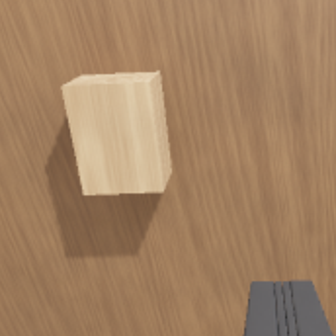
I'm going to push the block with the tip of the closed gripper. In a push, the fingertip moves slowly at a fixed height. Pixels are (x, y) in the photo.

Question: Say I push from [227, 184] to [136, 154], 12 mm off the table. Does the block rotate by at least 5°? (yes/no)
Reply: yes

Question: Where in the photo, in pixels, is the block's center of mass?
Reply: [122, 133]

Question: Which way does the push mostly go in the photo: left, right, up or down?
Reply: left
